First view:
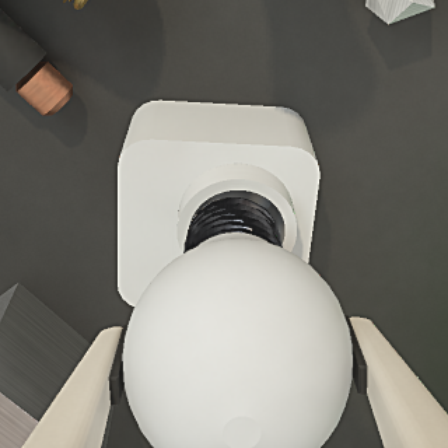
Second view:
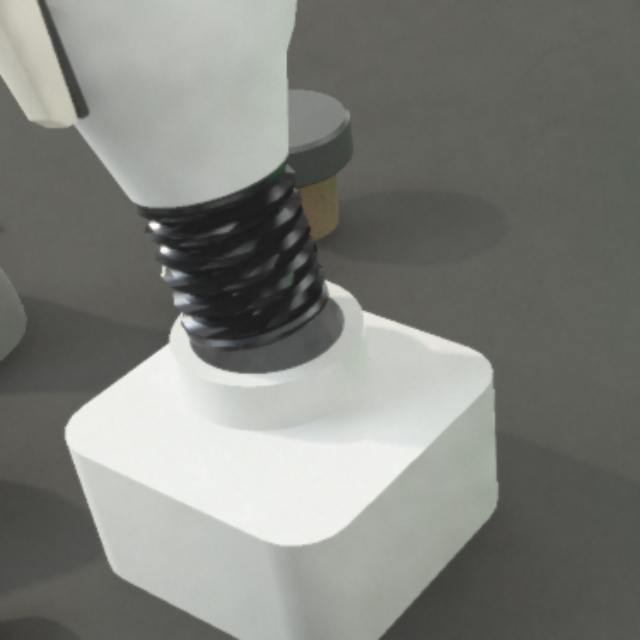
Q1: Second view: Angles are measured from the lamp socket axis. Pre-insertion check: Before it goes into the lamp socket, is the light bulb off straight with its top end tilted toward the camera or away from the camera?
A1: Its top end is tilted 7° away from the camera.
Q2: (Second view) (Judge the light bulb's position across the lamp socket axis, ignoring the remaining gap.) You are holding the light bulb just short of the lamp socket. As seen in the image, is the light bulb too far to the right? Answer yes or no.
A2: No
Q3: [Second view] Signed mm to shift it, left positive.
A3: -0.9 mm
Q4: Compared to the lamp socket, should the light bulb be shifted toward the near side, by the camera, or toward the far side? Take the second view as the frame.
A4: Toward the far side, 1.0 mm.
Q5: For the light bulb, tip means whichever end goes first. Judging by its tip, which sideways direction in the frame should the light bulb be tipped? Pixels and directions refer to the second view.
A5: Left
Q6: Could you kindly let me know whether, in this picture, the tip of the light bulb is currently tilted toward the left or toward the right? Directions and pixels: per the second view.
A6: The tip is tilted toward the right.
